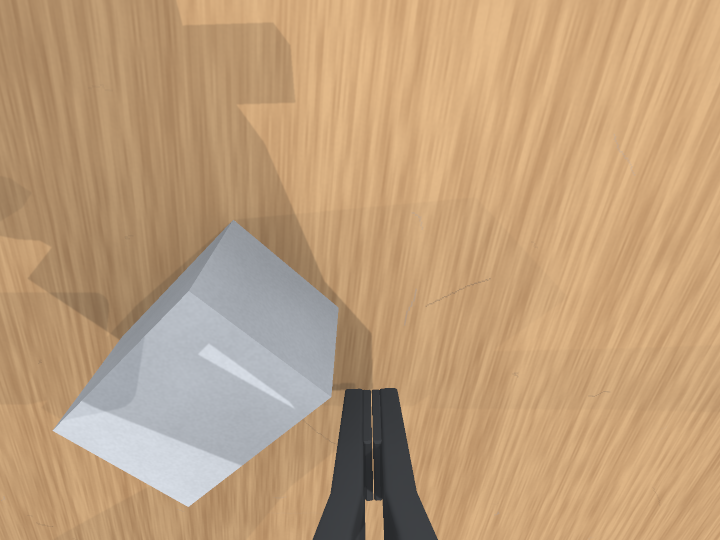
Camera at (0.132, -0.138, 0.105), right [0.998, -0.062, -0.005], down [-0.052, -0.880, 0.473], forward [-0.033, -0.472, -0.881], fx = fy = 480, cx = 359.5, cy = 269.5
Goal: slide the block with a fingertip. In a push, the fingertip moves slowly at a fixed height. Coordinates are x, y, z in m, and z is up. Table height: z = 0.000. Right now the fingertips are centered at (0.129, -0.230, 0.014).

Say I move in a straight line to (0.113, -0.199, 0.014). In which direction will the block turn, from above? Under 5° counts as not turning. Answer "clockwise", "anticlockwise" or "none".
anticlockwise
